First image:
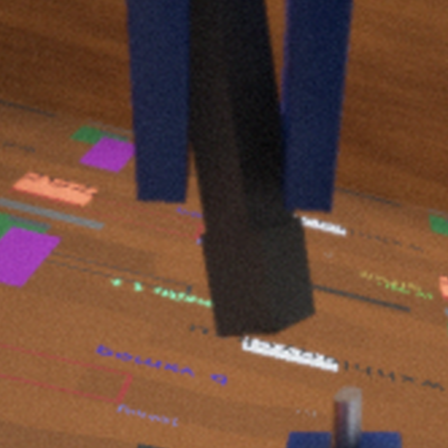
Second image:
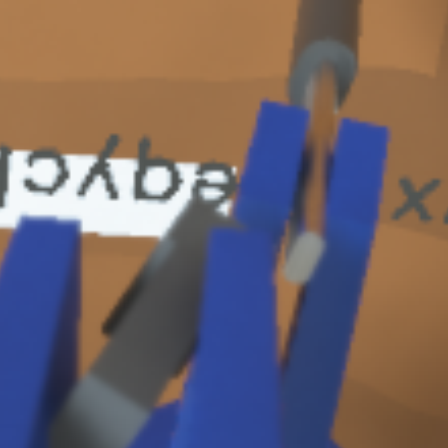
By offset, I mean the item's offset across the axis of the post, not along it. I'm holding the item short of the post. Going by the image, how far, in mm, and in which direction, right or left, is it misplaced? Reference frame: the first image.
9.8 mm, left
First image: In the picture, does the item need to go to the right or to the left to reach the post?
It needs to go to the right.
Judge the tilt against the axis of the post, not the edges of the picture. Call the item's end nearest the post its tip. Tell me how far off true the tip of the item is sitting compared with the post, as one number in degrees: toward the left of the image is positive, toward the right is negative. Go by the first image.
-8.3°
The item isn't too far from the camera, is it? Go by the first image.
Yes, it is.
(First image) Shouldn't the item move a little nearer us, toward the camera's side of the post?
Yes
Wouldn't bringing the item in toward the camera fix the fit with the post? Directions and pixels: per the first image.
Yes
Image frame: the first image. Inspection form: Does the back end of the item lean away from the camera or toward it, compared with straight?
The back end leans 5.2° away from the camera.
